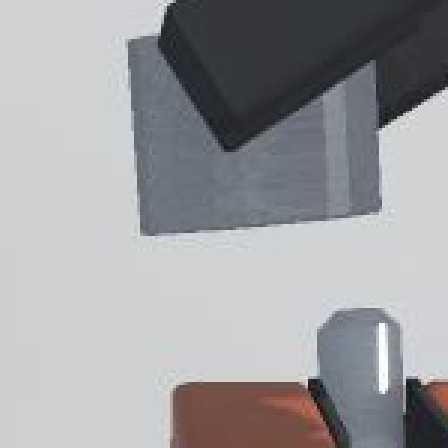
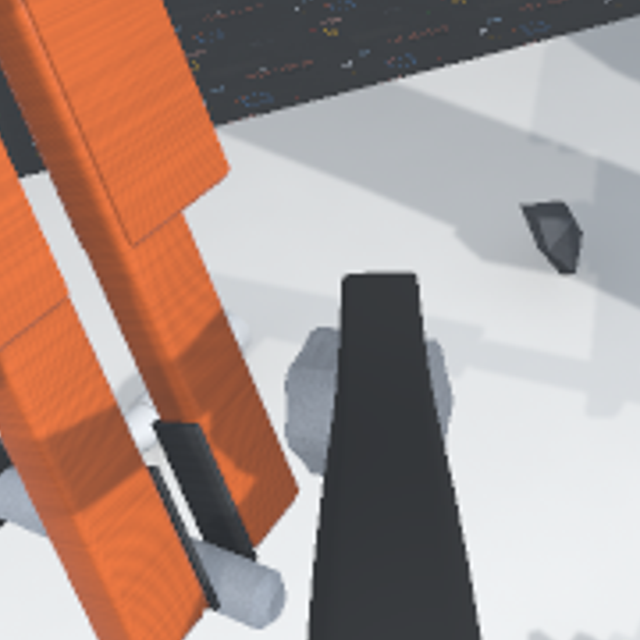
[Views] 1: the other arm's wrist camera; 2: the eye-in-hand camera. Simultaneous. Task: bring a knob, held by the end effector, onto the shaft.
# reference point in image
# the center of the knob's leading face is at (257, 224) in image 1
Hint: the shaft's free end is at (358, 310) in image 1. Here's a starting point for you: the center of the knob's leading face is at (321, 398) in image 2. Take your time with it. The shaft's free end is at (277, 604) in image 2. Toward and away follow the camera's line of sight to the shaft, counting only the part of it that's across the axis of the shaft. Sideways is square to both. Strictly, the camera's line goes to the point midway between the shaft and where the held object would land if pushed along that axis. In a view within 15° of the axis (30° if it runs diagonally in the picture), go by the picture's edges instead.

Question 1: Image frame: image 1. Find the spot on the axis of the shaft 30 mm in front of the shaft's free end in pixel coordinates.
(351, 6)
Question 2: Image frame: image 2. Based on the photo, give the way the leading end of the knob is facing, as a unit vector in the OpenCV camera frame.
[-0.84, 0.09, 0.54]
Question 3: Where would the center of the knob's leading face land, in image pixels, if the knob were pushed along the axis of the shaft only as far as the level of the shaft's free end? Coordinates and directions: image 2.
(291, 390)
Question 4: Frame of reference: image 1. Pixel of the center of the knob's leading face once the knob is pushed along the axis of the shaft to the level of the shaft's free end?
(258, 284)
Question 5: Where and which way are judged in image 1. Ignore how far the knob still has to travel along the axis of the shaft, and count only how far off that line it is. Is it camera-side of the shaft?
Yes.
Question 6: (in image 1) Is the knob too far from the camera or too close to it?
Too close to the camera, by 30.3 mm.
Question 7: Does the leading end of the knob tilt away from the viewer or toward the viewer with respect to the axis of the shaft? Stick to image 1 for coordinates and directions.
away
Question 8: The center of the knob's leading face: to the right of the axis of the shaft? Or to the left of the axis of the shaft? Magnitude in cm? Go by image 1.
0.88 cm left
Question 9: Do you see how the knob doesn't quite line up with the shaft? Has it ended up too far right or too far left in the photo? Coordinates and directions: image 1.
It's ended up too far left.
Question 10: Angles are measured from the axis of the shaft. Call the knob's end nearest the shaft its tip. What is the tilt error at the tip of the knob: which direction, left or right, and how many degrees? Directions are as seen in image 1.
Right, 2°
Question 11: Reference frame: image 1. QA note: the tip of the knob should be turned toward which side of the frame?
Left
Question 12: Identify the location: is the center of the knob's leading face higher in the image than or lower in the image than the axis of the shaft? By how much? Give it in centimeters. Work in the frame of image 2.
2.78 cm higher
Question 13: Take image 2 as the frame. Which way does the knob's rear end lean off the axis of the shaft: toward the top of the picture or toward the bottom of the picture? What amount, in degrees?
8° up
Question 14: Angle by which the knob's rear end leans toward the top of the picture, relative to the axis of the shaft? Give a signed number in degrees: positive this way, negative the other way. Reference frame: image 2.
8
